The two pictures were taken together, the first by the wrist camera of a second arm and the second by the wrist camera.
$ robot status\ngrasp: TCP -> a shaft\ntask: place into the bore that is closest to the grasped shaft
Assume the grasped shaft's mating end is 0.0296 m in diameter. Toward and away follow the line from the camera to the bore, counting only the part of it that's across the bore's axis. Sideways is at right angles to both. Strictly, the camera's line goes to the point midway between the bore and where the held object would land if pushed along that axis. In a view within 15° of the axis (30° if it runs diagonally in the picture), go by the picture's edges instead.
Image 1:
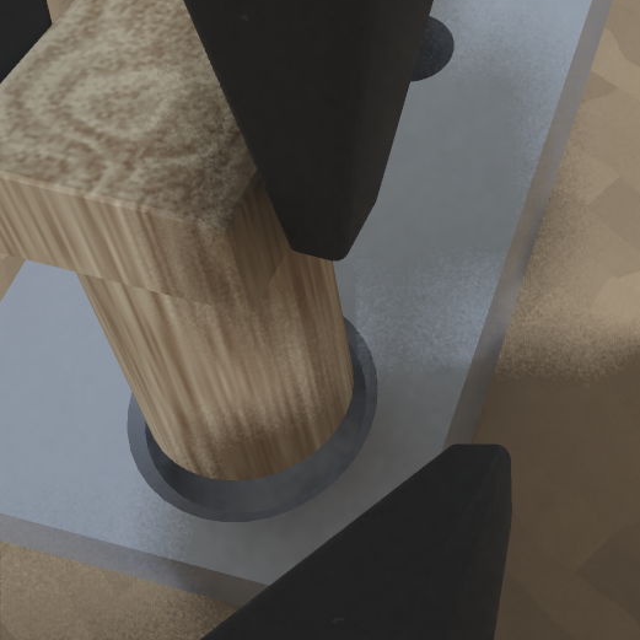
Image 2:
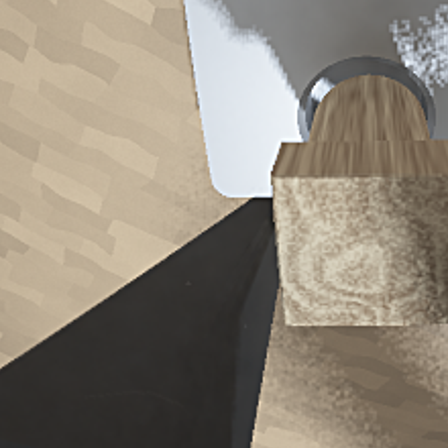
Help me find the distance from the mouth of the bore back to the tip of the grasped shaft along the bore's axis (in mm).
2.9 mm
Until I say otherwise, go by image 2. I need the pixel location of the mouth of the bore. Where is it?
(366,120)
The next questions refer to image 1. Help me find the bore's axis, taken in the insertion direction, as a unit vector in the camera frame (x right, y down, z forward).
[-0.02, 0.54, 0.84]
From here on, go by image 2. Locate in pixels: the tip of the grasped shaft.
(369,126)
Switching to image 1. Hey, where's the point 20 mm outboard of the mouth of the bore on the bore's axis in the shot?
(220,342)
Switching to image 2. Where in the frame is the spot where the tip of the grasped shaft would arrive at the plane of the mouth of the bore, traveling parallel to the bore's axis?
(369,121)
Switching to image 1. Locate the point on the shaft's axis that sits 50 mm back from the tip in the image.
(181,169)
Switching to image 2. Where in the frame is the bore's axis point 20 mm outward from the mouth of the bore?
(366,160)
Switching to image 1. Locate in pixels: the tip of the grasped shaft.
(253,395)
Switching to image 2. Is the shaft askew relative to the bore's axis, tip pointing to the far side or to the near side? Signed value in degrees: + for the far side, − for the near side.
8
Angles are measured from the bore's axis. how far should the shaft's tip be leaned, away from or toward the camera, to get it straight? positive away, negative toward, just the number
-8°
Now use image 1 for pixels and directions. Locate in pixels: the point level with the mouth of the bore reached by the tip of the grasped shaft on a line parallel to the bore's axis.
(258,403)
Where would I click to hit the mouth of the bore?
(253,400)
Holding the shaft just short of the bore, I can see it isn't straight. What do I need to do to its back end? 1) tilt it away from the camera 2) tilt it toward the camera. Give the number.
2
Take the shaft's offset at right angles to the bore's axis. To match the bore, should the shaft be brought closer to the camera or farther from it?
Farther
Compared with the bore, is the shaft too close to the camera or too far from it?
Too close
